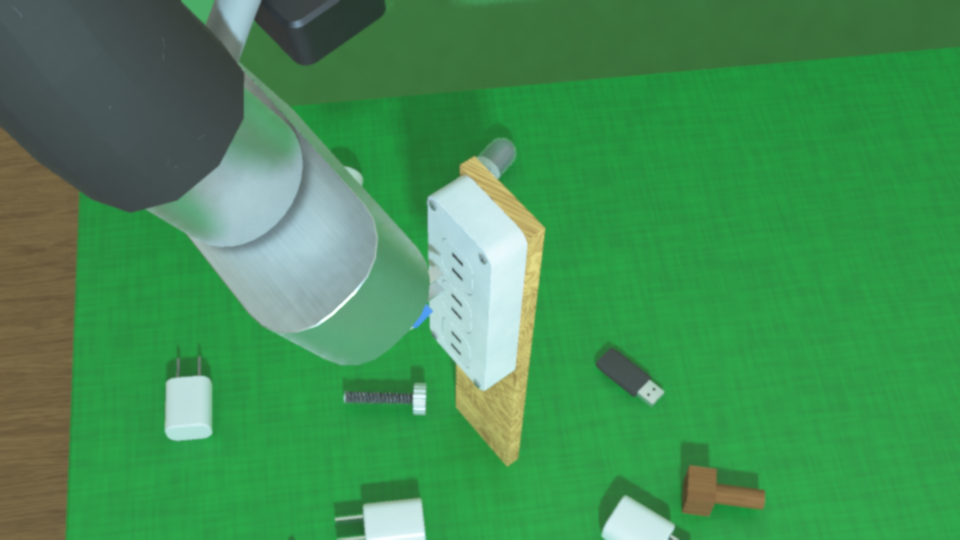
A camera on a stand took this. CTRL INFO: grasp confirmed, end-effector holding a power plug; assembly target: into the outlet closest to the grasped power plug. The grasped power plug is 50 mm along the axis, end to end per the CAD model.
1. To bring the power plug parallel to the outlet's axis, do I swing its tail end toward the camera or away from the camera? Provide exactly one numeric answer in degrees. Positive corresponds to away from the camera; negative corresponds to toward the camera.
0.3
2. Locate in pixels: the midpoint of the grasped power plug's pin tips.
[440, 278]
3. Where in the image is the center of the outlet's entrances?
[457, 266]
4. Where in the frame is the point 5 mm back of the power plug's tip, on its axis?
[431, 283]
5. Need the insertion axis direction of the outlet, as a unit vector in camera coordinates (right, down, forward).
[0.79, -0.51, 0.35]
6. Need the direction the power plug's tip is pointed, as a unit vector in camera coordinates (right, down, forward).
[0.78, -0.52, 0.36]
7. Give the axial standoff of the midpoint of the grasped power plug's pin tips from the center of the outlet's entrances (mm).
10 mm
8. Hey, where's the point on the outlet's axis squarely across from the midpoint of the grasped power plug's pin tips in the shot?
[440, 277]
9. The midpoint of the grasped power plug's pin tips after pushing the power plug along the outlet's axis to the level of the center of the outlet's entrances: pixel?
[457, 267]
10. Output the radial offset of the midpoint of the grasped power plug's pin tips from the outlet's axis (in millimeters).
0 mm
